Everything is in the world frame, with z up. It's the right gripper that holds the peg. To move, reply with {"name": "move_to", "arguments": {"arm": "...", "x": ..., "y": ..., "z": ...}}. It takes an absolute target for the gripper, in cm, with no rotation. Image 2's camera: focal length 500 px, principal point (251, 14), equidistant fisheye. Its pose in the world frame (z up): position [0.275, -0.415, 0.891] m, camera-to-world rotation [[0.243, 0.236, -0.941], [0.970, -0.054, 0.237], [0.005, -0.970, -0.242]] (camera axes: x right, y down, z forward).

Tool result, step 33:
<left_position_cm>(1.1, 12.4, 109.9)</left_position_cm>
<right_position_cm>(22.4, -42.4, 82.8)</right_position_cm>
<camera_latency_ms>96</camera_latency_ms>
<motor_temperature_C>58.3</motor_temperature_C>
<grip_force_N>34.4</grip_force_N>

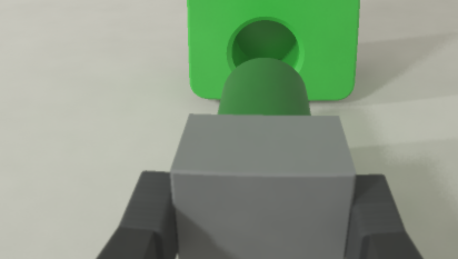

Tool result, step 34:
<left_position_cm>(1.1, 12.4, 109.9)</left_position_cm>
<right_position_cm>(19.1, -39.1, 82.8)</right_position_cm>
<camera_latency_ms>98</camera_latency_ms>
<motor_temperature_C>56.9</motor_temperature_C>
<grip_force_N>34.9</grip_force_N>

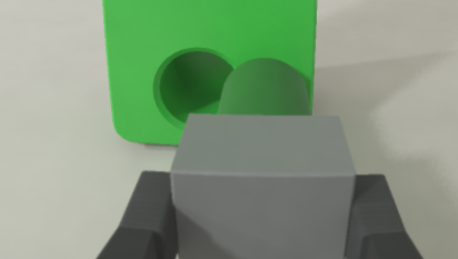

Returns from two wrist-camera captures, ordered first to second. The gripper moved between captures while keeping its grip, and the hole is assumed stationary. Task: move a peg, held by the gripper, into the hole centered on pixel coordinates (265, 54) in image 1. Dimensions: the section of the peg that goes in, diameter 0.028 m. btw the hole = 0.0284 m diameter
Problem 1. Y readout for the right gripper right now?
-39.1 cm
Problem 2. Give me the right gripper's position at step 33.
(22.4, -42.4, 82.8)
